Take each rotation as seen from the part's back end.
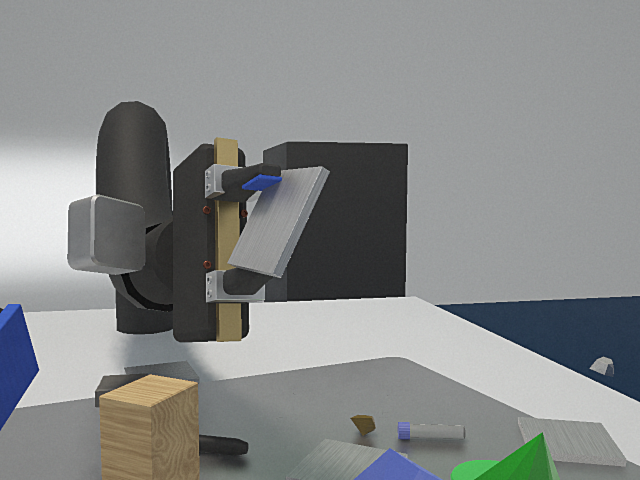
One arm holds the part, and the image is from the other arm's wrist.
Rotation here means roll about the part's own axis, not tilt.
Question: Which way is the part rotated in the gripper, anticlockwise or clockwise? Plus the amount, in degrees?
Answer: Anticlockwise, 23.3°
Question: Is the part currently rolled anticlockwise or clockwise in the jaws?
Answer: Anticlockwise
